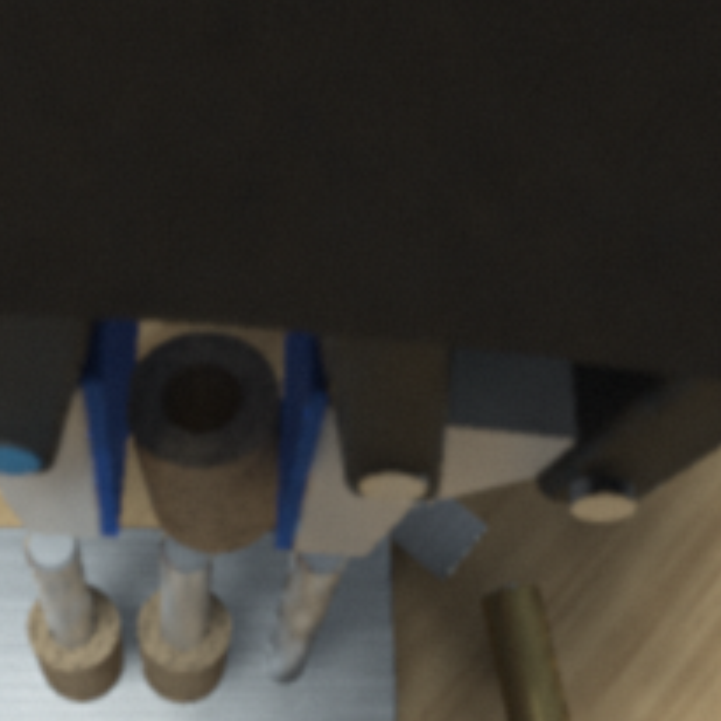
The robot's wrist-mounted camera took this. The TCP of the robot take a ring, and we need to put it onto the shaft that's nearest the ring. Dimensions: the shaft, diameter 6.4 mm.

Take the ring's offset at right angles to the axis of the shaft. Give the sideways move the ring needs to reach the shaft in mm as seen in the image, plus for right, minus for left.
-2.9 mm

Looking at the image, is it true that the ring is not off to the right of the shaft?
No

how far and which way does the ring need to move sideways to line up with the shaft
2.9 mm left

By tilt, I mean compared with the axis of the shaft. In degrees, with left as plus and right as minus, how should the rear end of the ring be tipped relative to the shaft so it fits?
-5.8°

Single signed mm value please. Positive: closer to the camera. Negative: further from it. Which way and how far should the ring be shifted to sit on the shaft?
-2.3

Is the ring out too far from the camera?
No
